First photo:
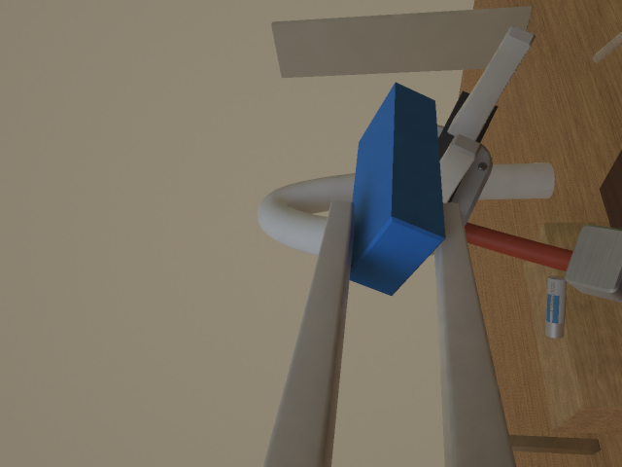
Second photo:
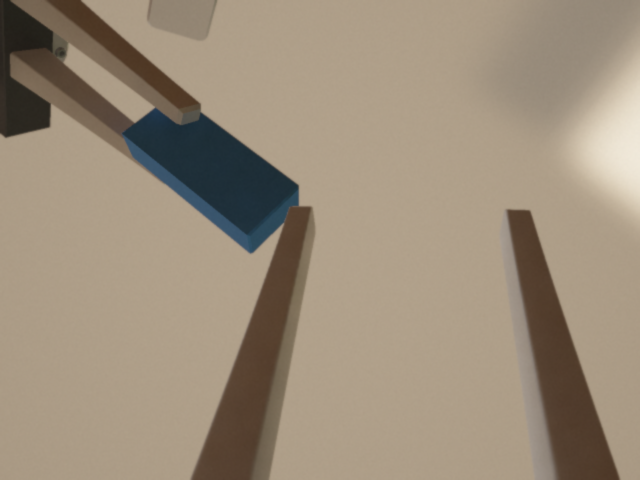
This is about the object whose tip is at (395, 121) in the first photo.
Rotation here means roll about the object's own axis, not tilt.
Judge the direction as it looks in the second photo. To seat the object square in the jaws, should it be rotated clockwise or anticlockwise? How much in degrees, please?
Clockwise, 28 degrees
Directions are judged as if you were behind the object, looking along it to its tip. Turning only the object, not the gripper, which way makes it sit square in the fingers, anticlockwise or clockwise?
Anticlockwise
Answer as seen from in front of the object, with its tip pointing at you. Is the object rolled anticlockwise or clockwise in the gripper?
Anticlockwise
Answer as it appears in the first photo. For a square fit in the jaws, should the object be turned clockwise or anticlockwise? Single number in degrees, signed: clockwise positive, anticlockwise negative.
-28
